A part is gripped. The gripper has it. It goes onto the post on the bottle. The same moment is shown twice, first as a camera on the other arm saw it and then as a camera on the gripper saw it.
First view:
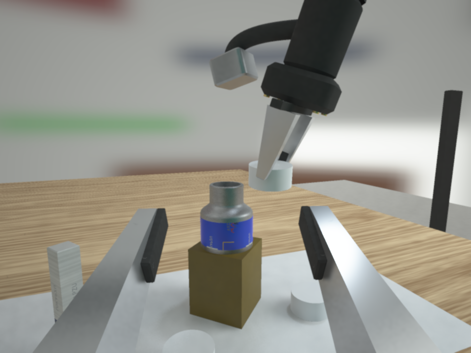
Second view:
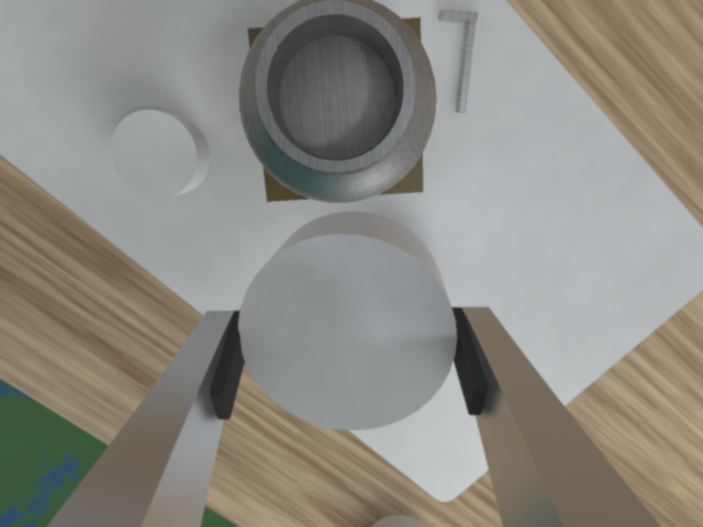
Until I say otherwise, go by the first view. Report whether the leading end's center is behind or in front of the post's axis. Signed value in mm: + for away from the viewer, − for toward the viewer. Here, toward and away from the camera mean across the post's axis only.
-14.0
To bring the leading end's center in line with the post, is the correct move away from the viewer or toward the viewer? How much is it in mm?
away, 14.0 mm
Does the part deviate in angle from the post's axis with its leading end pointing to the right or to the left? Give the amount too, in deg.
left, 1 degree
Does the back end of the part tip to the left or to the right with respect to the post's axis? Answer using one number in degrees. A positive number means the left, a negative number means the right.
-1
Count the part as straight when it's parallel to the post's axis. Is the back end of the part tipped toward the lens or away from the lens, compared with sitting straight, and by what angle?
Toward the lens, 6°
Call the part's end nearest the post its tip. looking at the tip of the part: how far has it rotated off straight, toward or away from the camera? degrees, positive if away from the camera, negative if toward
+6°
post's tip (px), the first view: (226, 184)
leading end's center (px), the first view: (269, 185)
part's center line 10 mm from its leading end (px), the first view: (270, 174)
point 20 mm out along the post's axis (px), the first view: (226, 162)
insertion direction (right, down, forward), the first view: [0.00, 0.99, 0.16]
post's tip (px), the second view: (335, 90)
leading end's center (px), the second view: (354, 297)
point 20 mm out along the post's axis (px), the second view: (332, 72)
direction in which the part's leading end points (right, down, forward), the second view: [0.09, -0.31, 0.95]
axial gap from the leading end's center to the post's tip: 2.2 mm
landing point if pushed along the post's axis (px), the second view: (353, 294)
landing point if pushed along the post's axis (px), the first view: (269, 187)
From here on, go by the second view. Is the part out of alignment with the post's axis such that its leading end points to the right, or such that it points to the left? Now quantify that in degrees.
right, 6 degrees
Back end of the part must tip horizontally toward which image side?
Right
